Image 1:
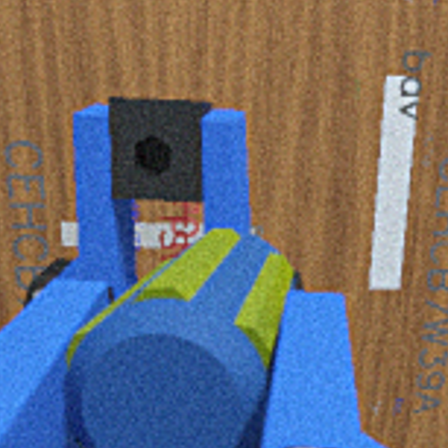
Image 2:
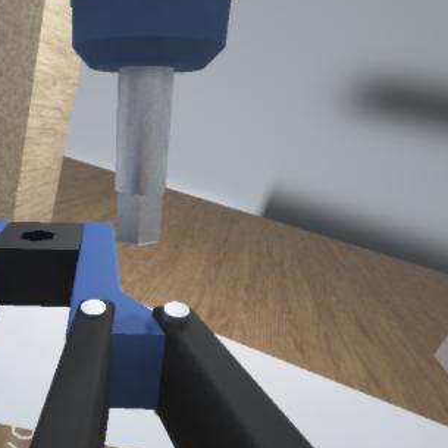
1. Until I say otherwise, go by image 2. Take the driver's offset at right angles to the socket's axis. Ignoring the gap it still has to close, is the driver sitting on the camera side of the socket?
Yes
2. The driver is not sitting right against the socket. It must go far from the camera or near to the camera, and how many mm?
Far from the camera, by 26.0 mm.
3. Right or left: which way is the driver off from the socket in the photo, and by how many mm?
Right, 23.2 mm
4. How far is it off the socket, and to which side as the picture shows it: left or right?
23.2 mm to the right
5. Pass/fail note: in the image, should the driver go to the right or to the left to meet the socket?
To the left
